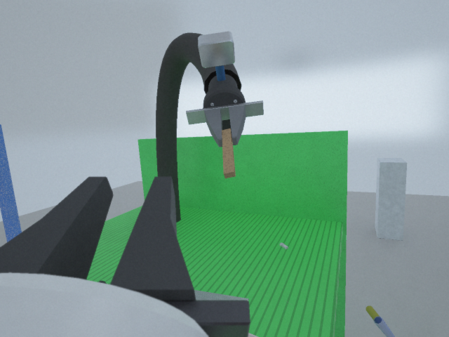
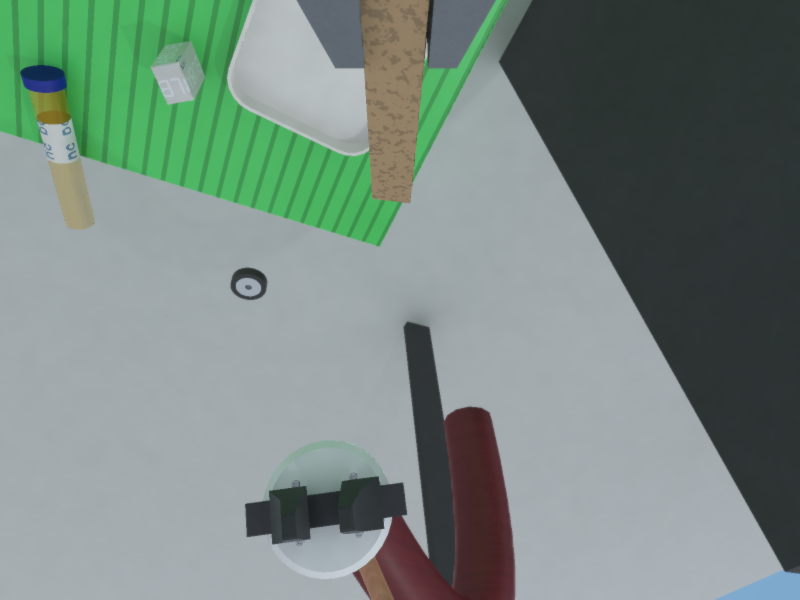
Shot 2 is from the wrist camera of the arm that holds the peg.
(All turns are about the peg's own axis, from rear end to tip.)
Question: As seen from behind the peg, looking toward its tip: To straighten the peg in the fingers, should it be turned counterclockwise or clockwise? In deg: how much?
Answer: 7 degrees counterclockwise
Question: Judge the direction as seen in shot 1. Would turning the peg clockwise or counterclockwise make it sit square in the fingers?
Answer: Clockwise
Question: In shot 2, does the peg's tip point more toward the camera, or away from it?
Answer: Away
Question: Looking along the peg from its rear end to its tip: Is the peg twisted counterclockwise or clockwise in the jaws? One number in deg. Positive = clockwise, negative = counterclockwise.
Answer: 7
